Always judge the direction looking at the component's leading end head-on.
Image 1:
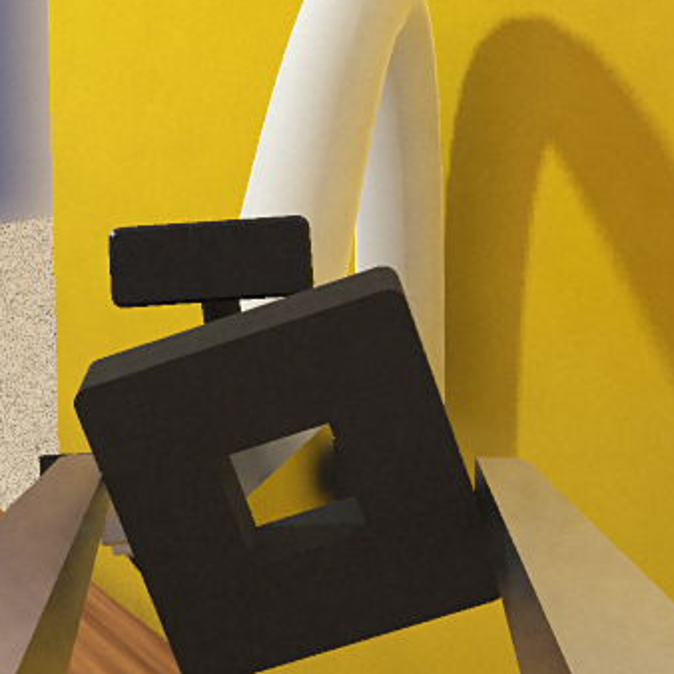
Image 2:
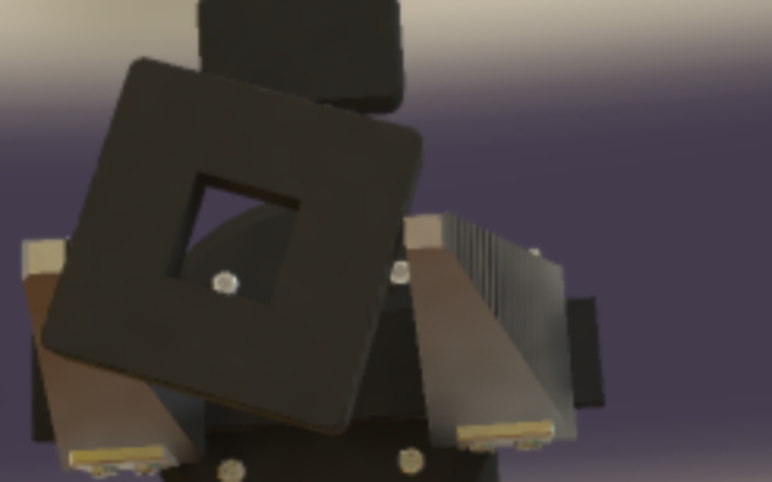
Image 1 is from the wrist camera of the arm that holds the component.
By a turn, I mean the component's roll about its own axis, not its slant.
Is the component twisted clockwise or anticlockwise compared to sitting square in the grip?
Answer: Clockwise
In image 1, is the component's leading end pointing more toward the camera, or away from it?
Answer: Away
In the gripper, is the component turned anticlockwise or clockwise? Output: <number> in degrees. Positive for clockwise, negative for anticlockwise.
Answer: 19
